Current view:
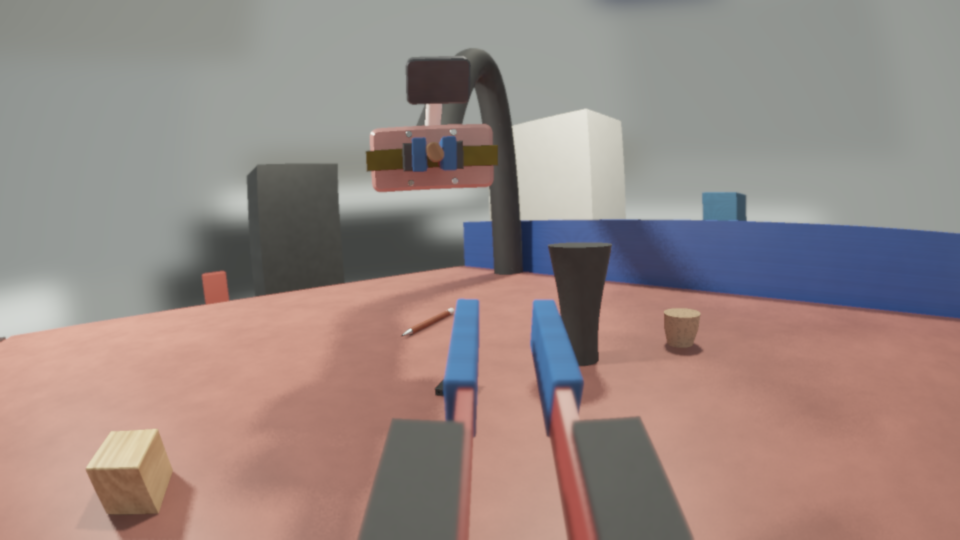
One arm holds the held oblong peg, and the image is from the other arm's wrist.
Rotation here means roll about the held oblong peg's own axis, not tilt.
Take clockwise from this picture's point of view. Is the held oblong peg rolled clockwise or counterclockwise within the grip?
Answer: counterclockwise
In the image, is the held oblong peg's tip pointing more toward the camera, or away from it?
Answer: toward
